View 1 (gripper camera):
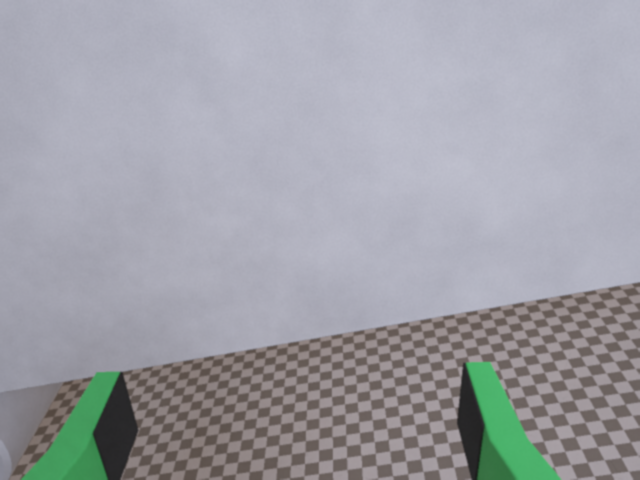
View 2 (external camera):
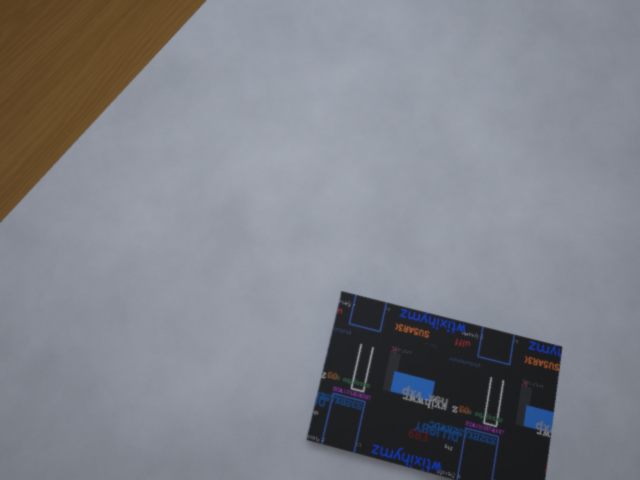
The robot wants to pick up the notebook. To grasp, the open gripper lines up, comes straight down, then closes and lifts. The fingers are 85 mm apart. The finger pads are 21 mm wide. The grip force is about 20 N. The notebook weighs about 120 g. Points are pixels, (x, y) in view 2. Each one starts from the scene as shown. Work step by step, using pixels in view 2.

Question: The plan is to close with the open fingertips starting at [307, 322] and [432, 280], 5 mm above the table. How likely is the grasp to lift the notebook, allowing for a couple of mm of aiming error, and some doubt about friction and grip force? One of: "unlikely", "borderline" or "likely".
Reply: Way in: clear.
The fingers overlap it by 7 mm from their tips.
They meet a corner or a slope.
That's too steep for friction to hold.
Answer: unlikely

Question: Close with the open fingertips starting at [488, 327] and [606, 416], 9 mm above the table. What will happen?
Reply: Way in: a finger hits the notebook at [480, 340].
Answer: A finger hits the notebook on the way in.
